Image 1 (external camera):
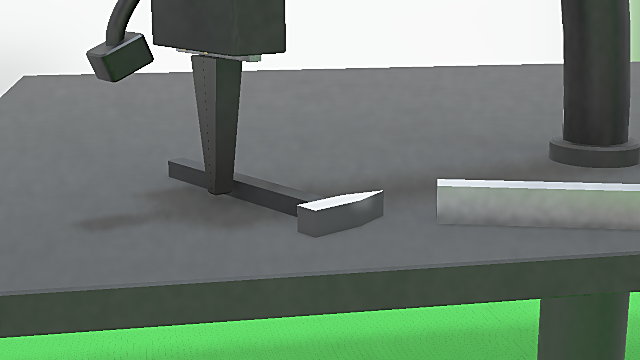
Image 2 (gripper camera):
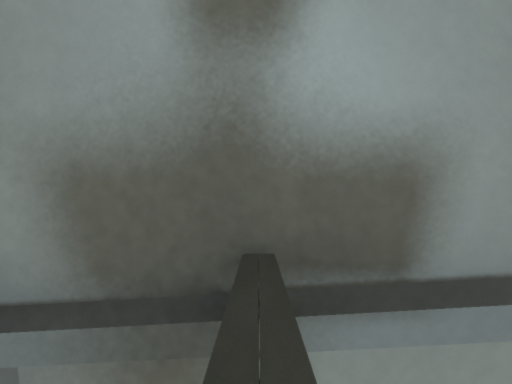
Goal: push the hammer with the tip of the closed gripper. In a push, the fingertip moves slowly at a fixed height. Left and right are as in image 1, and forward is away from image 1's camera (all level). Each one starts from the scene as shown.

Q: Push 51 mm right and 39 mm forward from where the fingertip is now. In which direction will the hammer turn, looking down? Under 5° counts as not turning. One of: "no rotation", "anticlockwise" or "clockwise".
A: clockwise

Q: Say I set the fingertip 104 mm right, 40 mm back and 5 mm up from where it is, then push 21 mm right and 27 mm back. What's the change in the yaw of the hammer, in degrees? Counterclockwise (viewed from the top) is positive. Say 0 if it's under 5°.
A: -24

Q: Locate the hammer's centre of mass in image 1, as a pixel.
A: (322, 209)

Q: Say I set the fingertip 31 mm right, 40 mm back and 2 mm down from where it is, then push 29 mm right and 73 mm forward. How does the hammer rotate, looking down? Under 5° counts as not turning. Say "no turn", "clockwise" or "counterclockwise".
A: clockwise

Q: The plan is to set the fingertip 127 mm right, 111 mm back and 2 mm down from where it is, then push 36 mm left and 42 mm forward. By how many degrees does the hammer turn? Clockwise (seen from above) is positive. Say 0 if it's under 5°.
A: 0

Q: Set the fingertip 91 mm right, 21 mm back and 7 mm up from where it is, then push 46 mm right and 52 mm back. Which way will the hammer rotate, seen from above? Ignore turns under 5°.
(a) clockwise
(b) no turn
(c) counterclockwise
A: a
